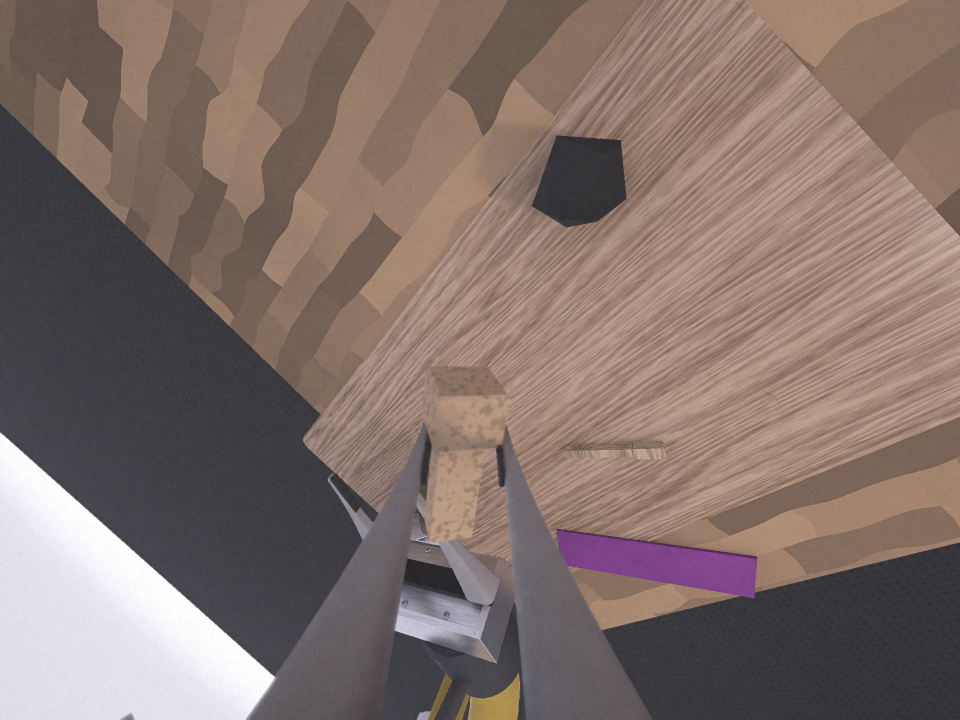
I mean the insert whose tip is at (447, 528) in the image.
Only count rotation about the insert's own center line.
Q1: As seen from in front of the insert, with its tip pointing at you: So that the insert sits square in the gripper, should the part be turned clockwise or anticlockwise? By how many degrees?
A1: 15.7 degrees anticlockwise

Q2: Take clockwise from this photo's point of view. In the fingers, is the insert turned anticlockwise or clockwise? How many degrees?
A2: 15.7 degrees anticlockwise
